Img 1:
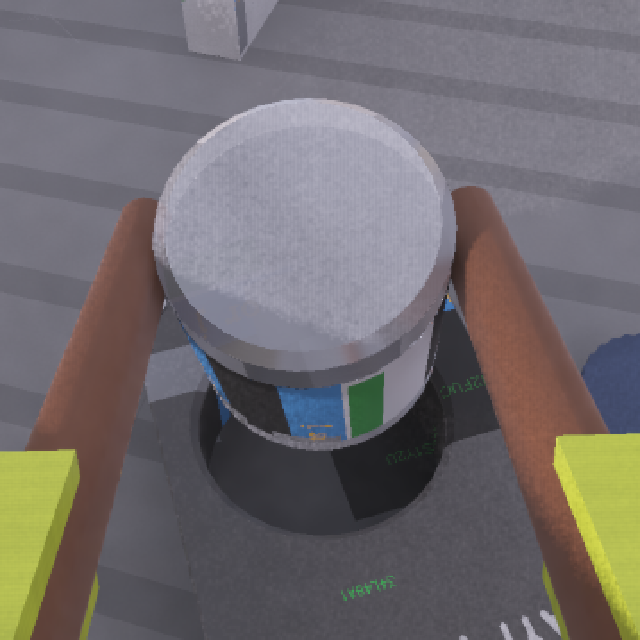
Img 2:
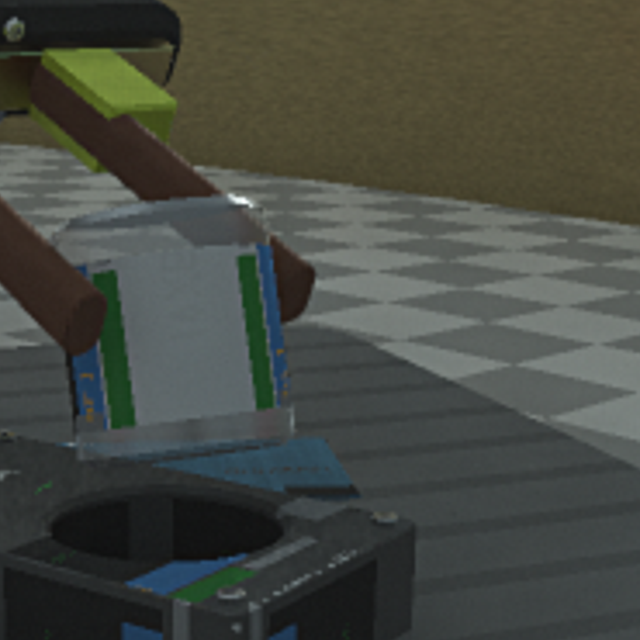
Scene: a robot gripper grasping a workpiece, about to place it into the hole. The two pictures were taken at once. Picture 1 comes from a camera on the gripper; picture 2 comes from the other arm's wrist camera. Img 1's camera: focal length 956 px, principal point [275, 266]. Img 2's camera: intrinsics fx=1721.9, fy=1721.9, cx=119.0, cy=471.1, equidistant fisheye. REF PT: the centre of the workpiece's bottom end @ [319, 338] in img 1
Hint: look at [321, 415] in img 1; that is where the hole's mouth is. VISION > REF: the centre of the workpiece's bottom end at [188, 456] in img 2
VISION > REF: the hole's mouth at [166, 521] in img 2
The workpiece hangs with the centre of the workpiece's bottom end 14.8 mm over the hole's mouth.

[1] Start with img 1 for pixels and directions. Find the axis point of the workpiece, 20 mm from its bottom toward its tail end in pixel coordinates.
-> [312, 295]

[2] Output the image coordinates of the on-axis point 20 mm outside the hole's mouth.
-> [319, 352]

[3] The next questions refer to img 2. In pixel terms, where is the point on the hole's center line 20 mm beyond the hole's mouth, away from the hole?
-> [166, 422]

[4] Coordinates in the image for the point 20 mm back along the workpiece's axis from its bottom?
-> [174, 352]

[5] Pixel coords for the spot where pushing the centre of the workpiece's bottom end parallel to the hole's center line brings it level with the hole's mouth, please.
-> [188, 529]

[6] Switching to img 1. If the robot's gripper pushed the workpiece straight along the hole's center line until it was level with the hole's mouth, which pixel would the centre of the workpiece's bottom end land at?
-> [320, 384]

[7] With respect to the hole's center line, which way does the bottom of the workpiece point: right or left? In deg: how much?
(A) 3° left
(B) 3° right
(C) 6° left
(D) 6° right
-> B

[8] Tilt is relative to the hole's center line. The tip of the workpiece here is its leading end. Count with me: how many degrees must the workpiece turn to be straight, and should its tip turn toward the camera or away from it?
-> 16 degrees, toward the camera.

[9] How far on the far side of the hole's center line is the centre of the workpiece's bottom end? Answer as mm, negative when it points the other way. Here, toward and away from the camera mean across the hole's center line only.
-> 7

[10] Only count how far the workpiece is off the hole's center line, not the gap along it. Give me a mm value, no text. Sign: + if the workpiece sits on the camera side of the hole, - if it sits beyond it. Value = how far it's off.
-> -7
